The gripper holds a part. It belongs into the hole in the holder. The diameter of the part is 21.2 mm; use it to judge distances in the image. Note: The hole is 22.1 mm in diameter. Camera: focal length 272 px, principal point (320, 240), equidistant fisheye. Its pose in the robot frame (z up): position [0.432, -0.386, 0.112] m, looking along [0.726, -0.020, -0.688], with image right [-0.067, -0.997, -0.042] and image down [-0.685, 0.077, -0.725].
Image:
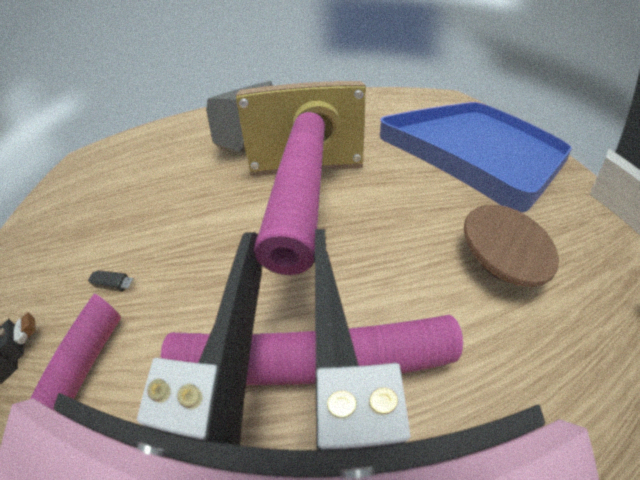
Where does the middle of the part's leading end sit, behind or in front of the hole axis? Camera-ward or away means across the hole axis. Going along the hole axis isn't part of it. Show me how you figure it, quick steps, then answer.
Tip at (309, 126), hole at (317, 129)
Gap along the axis ≈ 1.8 mm
Pushed straight in, it lands at (309, 125)
Its miss has a component of 4.8 px toward the viewer
Scale that way ≈ 1.31 px/mm
Offset = 4.8 / 1.31 = 3.7 mm
=> In front

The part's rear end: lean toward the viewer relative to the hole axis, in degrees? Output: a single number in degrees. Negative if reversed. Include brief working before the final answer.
If it were straight, the part would be seen about 20° from end-on
It's seen about 21° from end-on
Its rear end leans 21 - 20 = 1° away from the viewer, so its tip points toward the viewer
=> -1

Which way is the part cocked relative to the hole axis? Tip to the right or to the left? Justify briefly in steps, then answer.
Tip at (309, 126)
50 mm back along its center line: (302, 159)
If it were straight, that would be at (312, 157)
The difference has a component of 10.1 px to the left
At about 1.88 px/mm, that's 10.1 / 1.88 = 5.4 mm
Its rear end leans asin(5.4 / 50) = 6° that way, so its tip points to the right
=> Right

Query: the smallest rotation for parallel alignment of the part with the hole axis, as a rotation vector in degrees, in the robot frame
[0, 1, 6]

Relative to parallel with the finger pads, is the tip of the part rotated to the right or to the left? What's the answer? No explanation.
Right

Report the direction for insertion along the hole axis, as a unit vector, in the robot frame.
[1.00, 0.00, 0.00]

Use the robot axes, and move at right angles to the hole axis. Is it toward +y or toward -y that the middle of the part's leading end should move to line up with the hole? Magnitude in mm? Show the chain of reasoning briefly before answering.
Move to the right ≈ 5.6 mm, along [0.00, -1.00, 0.08]
Move away from the viewer ≈ 3.7 mm, along [0.00, -0.08, -1.00]
y: 5.6 × -1.0 + 3.7 × -0.08 = -5.9 mm
=> 5.9 mm -y

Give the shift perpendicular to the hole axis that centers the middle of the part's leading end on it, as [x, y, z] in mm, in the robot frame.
[0.0, -5.9, -3.3]
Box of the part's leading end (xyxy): [293, 112, 324, 140]
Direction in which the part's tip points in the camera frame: [0.04, -0.70, 0.71]
